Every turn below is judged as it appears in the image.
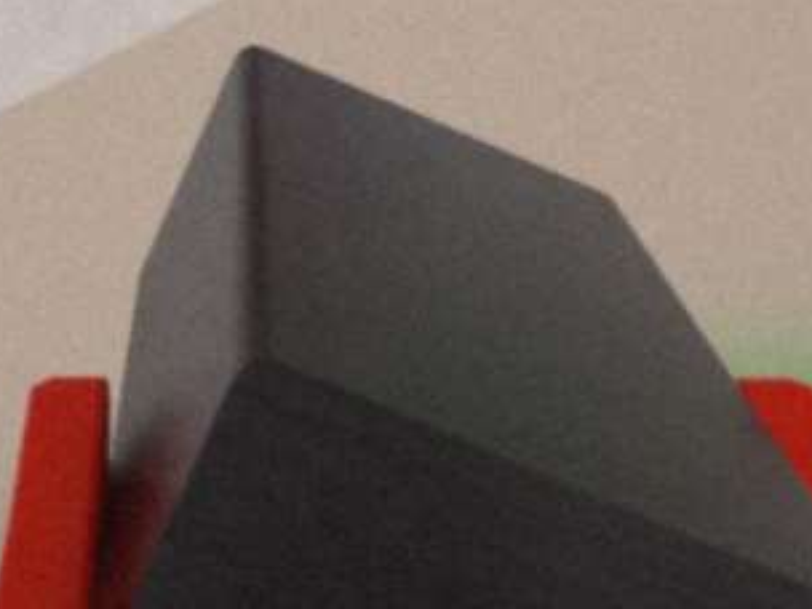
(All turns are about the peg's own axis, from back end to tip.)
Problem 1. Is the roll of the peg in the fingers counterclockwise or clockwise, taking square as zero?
Clockwise
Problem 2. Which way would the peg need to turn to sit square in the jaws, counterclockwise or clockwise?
Counterclockwise
